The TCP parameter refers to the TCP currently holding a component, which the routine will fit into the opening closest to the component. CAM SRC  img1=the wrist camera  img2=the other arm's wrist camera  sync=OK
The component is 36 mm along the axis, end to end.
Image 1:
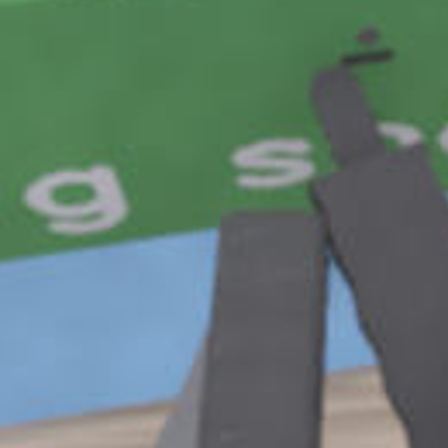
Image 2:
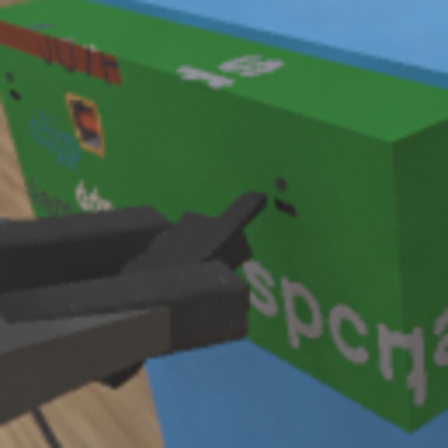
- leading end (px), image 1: (326, 69)
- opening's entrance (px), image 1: (367, 58)
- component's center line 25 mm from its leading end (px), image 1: (437, 347)
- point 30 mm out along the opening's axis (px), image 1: (432, 390)
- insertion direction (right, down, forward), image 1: [-0.18, -0.88, 0.45]
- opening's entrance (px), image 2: (285, 207)
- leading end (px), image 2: (259, 194)
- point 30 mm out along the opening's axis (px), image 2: (94, 292)
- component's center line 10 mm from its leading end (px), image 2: (215, 237)
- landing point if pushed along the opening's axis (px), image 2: (267, 191)
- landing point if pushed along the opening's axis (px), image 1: (324, 55)
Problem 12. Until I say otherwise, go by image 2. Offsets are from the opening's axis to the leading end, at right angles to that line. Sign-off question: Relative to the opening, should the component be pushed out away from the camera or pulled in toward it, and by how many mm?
In toward the camera, 2.5 mm
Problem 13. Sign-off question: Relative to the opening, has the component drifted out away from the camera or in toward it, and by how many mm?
Out away from the camera, 2.5 mm
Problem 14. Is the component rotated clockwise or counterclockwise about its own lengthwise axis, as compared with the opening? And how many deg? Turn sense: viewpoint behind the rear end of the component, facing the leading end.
0°
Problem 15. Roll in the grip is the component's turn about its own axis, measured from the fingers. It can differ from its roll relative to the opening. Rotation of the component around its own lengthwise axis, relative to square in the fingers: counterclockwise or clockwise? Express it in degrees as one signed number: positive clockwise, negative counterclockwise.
+5
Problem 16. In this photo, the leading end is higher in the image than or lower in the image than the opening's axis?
higher
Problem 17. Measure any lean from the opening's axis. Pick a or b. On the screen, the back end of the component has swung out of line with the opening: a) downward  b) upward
a
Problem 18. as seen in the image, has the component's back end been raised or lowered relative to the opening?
it's been lowered.
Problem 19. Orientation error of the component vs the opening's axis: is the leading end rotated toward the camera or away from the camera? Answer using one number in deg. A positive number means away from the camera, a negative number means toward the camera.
+4
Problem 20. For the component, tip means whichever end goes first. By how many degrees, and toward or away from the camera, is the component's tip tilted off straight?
4 degrees, away from the camera.
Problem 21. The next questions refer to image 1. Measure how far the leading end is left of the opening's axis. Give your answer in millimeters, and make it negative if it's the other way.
+3.6
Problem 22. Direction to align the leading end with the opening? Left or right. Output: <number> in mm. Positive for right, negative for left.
+3.6
